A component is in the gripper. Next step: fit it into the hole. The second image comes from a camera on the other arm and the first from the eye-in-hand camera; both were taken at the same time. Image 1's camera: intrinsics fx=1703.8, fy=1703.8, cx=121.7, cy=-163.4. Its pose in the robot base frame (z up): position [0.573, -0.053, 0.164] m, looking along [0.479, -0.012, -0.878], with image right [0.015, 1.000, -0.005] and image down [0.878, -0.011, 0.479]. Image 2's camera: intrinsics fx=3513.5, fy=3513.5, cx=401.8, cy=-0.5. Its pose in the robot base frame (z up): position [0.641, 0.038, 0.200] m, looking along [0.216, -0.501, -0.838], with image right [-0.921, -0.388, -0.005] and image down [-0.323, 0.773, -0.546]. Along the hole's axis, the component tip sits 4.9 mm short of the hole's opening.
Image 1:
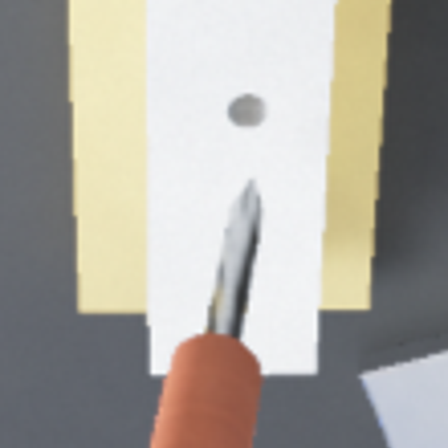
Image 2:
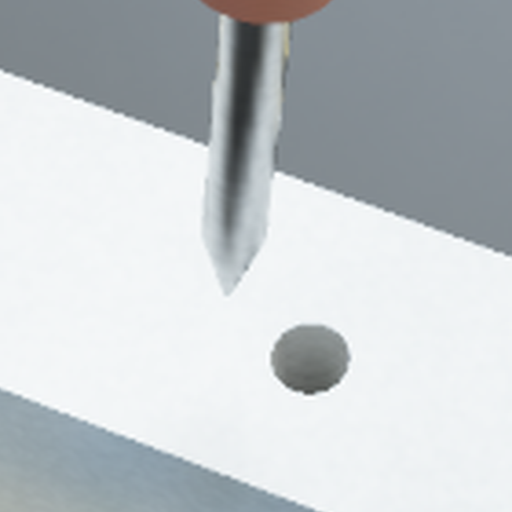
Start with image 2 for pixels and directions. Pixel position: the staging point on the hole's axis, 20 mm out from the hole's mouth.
(299, 178)
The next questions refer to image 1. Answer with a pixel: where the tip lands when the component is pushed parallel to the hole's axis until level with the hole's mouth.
(250, 147)
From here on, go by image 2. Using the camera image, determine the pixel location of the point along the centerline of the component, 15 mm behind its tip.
(246, 118)
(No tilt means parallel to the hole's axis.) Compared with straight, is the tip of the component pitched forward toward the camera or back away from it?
The tip is pitched forward toward the camera.
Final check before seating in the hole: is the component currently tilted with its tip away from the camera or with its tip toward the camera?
It is tilted with its tip 8° toward the camera.
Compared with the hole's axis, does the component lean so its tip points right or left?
Left
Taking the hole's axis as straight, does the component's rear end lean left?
No
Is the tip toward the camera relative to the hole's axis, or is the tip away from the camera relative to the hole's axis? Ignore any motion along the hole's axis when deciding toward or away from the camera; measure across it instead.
Away
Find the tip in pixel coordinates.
(227, 292)
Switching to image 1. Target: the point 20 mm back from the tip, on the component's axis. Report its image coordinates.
(227, 313)
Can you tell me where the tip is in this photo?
(253, 178)
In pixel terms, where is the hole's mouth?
(247, 111)
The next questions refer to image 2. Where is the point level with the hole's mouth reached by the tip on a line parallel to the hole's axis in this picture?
(231, 334)
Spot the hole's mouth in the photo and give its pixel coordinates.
(310, 358)
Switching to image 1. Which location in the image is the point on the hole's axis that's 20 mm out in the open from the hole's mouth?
(260, 246)
